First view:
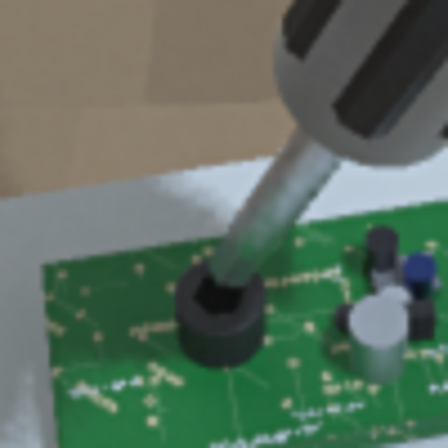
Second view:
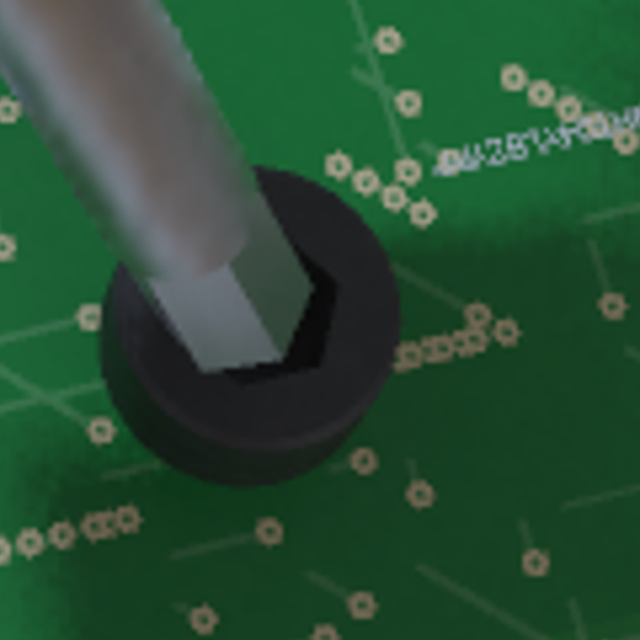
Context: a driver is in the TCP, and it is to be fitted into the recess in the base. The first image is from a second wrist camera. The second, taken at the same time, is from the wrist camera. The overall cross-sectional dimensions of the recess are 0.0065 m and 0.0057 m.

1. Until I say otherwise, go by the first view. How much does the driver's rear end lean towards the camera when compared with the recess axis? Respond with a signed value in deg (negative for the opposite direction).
13.1
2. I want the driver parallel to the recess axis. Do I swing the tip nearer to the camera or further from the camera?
Nearer
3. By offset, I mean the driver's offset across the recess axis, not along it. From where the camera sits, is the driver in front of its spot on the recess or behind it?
behind
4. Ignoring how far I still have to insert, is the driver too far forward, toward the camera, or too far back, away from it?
It's too far back.
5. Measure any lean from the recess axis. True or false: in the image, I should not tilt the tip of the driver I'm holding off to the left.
True
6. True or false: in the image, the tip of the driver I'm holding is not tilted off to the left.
False
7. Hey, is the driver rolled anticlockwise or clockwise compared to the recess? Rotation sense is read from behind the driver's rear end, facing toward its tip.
Clockwise
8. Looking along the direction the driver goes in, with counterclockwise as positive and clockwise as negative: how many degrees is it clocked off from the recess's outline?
-9.4°
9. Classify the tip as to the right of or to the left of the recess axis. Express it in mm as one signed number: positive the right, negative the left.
2
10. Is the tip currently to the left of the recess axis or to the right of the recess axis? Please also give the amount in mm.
Right, 2 mm
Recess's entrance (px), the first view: [219, 293]
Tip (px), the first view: [231, 265]
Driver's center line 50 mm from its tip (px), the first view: [363, 85]
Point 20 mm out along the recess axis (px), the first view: [214, 197]
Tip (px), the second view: [235, 303]
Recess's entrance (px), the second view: [258, 305]
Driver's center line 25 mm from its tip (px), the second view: [80, 37]
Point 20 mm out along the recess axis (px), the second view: [319, 191]
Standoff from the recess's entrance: 5 mm
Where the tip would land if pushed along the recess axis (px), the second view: [222, 328]
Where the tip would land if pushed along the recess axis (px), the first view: [232, 287]
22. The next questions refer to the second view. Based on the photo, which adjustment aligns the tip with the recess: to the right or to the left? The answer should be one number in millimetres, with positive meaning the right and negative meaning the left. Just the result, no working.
1
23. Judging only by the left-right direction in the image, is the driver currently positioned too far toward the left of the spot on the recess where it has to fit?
Yes
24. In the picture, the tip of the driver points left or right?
right
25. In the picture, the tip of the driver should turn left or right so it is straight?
left
